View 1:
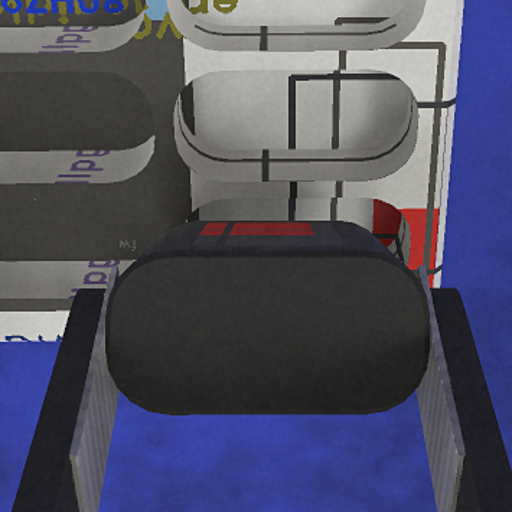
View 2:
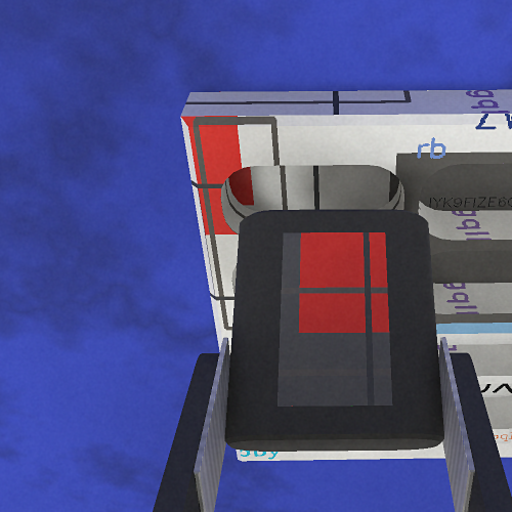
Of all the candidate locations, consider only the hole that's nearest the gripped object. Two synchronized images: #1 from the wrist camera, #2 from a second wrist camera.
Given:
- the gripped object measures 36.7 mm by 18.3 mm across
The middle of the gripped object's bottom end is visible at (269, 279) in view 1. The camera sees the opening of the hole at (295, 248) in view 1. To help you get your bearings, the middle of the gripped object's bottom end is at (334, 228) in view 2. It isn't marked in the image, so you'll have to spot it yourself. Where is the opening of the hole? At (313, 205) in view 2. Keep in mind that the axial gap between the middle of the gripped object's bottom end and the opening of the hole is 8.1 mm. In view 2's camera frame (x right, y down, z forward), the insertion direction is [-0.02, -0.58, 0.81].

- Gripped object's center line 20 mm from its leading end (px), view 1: (268, 301)
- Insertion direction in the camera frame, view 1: [-0.01, -0.41, 0.91]
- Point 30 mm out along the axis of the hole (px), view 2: (308, 307)
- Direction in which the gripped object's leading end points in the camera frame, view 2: [-0.01, -0.90, 0.45]
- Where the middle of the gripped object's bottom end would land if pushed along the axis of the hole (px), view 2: (334, 204)
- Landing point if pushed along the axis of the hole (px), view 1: (269, 249)
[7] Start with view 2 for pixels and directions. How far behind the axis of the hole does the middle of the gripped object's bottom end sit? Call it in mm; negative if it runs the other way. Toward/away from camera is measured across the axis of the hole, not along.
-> -0.2
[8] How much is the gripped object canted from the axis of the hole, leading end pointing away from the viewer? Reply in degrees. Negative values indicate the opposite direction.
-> -28
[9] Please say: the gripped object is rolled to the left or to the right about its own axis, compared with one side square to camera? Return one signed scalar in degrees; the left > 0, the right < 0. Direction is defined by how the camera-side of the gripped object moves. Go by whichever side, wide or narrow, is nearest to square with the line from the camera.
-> 0
